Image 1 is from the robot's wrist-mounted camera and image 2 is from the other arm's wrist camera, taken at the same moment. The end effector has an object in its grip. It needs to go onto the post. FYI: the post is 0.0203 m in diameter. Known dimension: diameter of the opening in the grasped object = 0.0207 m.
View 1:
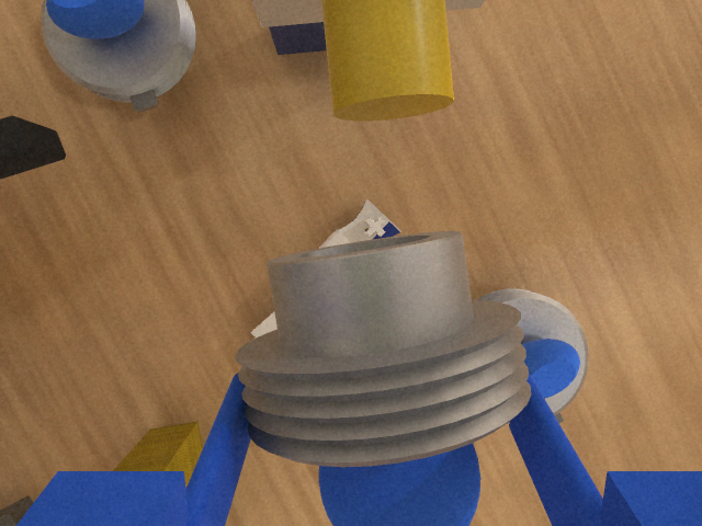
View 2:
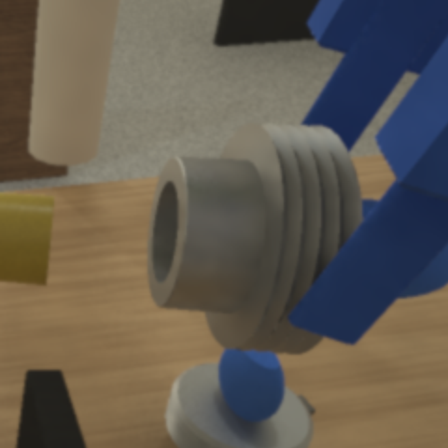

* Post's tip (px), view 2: [50, 241]
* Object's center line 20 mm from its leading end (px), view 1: [382, 370]

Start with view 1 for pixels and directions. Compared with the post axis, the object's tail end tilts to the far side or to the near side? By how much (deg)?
1 degree to the far side
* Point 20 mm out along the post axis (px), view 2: [143, 248]
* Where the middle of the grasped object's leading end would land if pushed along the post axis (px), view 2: [52, 223]

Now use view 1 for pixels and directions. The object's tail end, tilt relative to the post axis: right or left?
Right

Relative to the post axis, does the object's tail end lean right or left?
Right
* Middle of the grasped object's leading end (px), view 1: [363, 245]
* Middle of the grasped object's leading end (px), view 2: [164, 232]
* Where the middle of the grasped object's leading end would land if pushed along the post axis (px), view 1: [348, 102]

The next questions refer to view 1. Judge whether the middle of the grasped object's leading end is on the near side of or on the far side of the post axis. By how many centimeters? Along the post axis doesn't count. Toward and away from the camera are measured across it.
0.97 cm to the near side

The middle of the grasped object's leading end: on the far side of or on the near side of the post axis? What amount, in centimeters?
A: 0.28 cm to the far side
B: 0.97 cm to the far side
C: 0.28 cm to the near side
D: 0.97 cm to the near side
D
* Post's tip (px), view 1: [393, 108]
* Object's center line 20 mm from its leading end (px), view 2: [270, 239]
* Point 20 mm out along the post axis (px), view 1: [404, 227]
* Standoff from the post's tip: 2.21 cm
